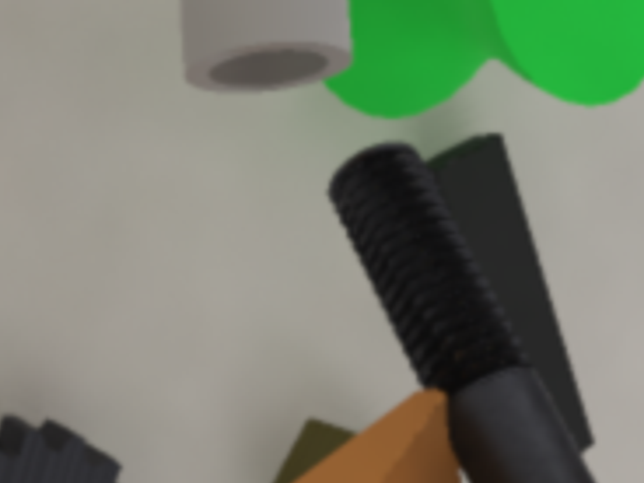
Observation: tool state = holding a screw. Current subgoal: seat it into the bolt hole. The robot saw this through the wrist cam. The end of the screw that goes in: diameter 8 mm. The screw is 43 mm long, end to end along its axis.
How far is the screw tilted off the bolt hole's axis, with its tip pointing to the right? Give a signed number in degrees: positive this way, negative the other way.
-16

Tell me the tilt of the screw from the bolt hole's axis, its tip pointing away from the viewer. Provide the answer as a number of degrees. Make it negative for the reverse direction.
24

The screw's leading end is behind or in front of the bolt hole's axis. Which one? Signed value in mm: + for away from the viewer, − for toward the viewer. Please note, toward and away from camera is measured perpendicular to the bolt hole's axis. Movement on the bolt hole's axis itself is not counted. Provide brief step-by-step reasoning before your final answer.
Tip at [373, 173], bolt hole at [268, 68]
Gap along the axis ≈ 7.0 mm
Pushed straight in, it lands at [364, 86]
Its miss has a component of 28.4 px away from the viewer
Scale that way ≈ 3.59 px/mm
Offset = 28.4 / 3.59 = 7.9 mm
=> 7.9

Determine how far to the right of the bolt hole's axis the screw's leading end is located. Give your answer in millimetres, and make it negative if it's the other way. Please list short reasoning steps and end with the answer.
Tip at [373, 173], bolt hole at [268, 68]
Gap along the axis ≈ 7.0 mm
Pushed straight in, it lands at [364, 86]
Its miss has a component of 93.8 px to the right
Scale that way ≈ 13.35 px/mm
Offset = 93.8 / 13.35 = 7.0 mm
=> 7.0
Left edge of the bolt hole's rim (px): [208, 76]
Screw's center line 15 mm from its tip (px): [453, 331]
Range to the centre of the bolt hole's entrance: 8.1 cm
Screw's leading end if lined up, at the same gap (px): [276, 164]
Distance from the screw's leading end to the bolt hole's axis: 10.6 mm
